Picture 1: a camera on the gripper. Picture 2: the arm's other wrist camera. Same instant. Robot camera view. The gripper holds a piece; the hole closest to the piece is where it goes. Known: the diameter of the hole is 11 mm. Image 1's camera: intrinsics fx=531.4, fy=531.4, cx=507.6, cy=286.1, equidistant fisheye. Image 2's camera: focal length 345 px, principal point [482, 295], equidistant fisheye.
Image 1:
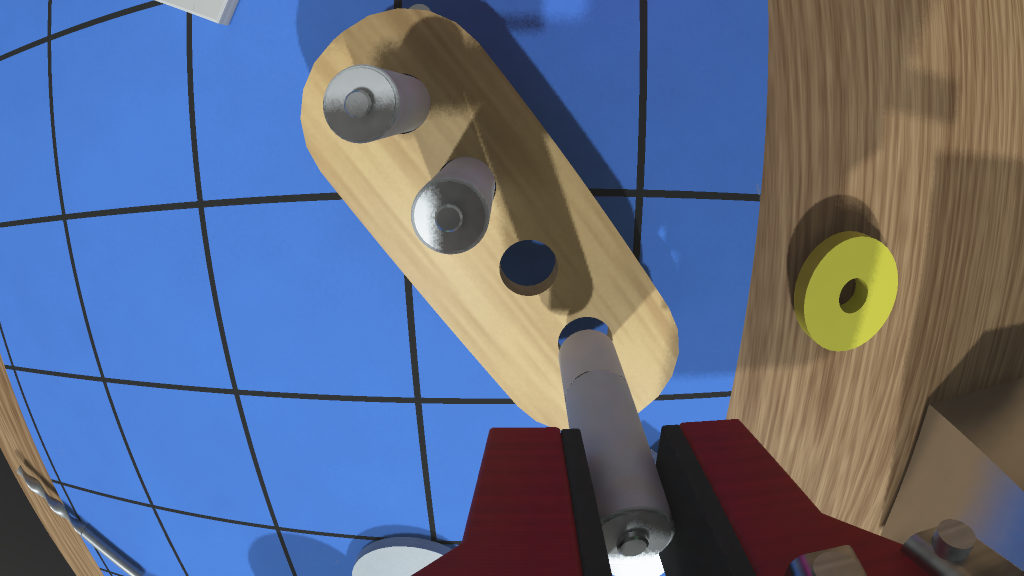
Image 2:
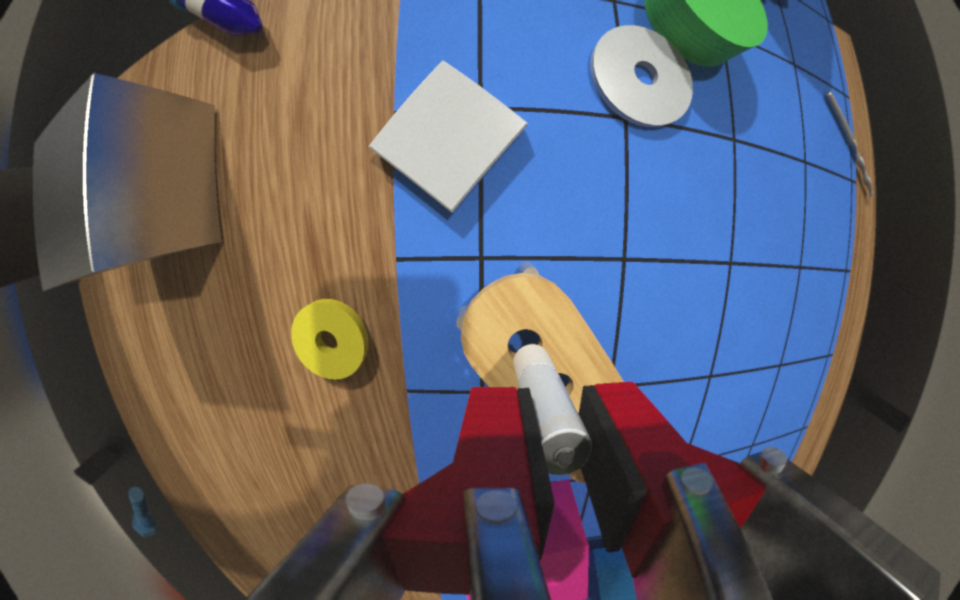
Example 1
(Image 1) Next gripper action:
Swing the piece's tail end 3° nearer to the camera, pivoting on its leading end. Shift the piece 1.7 mm further from the camera. Then guide it straight in.
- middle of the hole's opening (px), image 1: [585, 342]
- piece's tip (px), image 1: [586, 354]
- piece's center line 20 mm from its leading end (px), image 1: [603, 419]
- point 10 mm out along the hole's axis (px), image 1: [592, 366]
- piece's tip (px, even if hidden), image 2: [531, 361]
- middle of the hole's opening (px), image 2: [525, 345]
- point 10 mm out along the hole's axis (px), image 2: [529, 359]
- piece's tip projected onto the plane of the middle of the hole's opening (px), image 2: [527, 350]
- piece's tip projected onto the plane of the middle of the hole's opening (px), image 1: [581, 335]

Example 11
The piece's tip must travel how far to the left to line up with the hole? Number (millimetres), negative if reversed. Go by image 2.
+0.4

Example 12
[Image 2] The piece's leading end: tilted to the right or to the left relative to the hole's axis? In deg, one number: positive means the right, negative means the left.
-1

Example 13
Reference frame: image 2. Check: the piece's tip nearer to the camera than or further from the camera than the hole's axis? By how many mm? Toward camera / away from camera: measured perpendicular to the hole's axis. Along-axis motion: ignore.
1.7 mm further

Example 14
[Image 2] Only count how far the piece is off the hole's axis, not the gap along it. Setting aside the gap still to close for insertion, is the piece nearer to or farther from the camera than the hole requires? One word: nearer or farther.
farther
